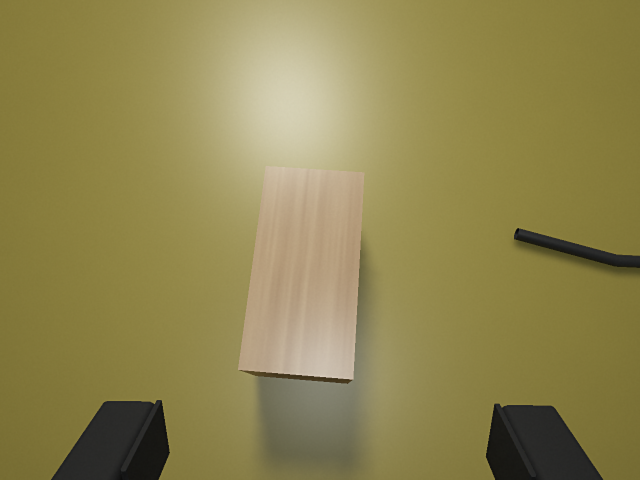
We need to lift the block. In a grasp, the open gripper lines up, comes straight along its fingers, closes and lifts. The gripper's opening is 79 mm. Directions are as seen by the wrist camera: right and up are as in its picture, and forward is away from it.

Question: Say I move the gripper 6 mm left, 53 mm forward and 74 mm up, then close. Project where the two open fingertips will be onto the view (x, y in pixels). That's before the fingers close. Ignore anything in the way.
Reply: (200, 162) and (418, 162)

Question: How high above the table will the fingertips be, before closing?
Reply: 67 mm

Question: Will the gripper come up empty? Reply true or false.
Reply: true

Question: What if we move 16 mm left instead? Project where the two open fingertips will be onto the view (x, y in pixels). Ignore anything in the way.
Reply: (102, 426) and (425, 429)

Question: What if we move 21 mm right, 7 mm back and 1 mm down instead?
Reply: (245, 446) and (592, 450)

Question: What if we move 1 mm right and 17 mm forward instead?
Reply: (191, 401) and (470, 403)
